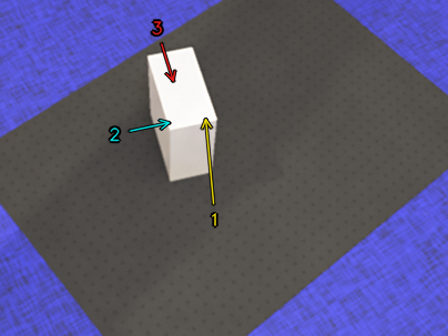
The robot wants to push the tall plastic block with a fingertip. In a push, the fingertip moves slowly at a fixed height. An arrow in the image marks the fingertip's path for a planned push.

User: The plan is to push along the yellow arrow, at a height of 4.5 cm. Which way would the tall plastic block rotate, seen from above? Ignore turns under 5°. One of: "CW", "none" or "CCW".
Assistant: CCW
